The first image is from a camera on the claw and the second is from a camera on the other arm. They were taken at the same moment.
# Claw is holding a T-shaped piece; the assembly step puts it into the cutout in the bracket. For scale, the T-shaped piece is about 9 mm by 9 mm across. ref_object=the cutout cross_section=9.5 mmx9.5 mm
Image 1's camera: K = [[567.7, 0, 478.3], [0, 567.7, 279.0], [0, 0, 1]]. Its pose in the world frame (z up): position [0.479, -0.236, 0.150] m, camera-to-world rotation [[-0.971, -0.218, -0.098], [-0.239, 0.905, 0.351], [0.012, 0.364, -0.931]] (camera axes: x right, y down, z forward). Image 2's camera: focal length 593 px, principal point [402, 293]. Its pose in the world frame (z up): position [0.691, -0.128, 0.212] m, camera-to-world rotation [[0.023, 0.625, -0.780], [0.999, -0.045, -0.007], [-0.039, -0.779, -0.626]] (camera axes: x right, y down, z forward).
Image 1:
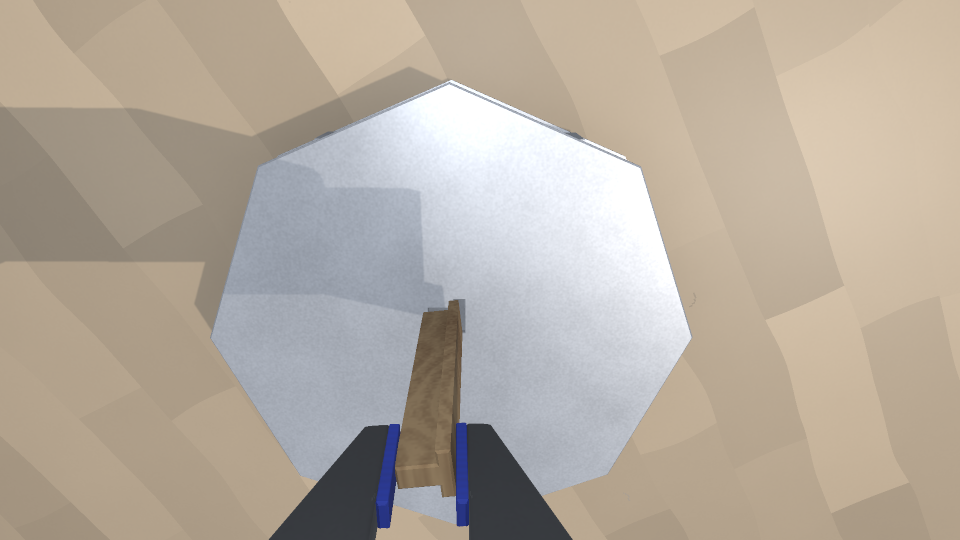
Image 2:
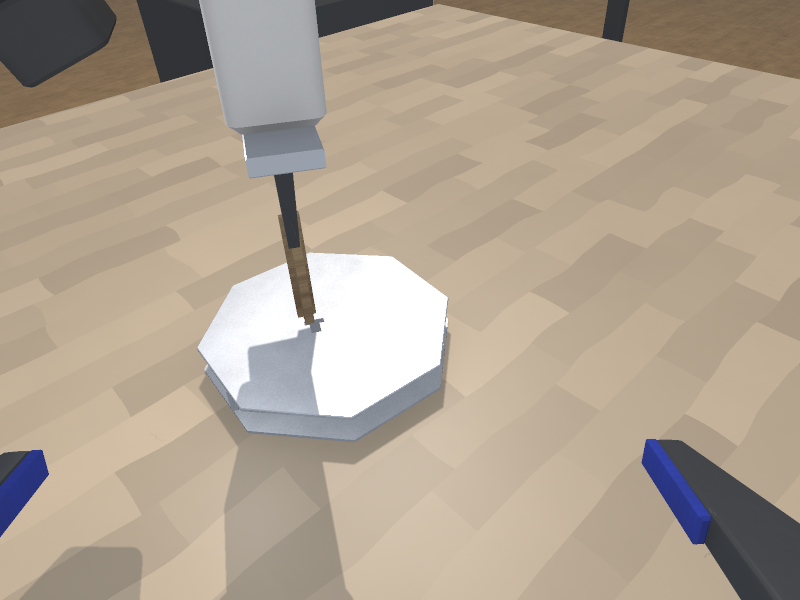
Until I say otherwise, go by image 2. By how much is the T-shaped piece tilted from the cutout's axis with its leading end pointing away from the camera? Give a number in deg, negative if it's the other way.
0
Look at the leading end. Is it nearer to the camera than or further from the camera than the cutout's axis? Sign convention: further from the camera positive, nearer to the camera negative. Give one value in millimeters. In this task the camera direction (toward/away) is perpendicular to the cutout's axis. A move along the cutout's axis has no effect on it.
-1
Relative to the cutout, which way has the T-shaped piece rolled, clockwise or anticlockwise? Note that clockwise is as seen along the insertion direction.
Anticlockwise
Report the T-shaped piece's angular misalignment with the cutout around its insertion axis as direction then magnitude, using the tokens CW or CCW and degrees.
CCW 6
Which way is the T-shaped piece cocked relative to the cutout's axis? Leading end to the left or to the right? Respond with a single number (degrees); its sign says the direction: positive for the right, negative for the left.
0
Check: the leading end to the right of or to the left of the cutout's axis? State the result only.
Left
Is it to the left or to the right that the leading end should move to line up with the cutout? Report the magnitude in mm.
2 mm right
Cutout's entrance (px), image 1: [446, 316]
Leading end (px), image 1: [442, 317]
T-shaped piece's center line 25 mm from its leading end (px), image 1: [436, 369]
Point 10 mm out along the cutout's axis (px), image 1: [444, 333]
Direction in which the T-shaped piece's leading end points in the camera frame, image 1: [-0.01, -0.36, 0.93]
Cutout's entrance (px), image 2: [315, 325]
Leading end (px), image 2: [308, 318]
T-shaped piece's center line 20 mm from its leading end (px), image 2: [302, 286]
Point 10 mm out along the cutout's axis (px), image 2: [312, 310]
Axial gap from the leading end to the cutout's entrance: 6 mm
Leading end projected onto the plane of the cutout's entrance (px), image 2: [310, 327]
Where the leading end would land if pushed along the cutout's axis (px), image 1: [443, 307]
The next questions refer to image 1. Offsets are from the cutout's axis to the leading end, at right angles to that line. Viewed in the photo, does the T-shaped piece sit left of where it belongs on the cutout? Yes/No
Yes
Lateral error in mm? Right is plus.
-1 mm
